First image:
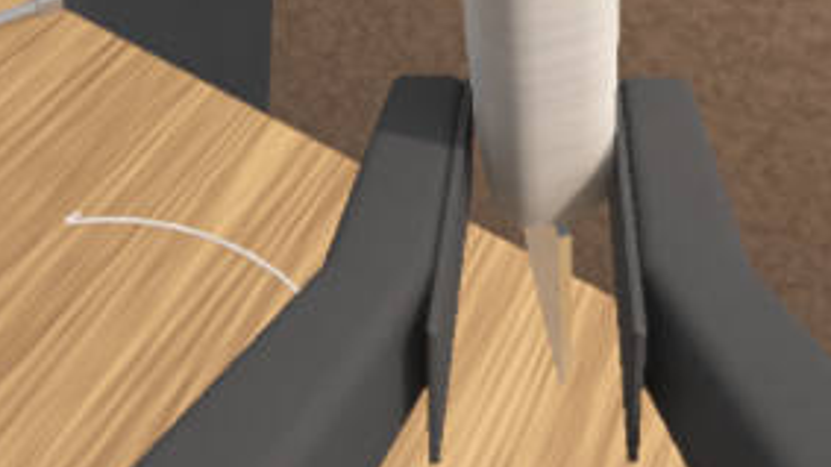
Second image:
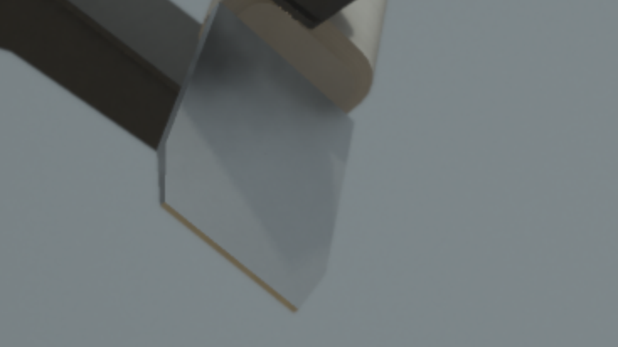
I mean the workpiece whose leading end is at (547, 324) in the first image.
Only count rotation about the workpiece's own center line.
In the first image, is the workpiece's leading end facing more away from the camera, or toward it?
away

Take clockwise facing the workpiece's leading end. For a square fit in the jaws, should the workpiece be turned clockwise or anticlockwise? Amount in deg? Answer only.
anticlockwise, 15 degrees

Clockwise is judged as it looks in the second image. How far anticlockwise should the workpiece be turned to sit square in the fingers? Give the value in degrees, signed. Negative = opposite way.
15
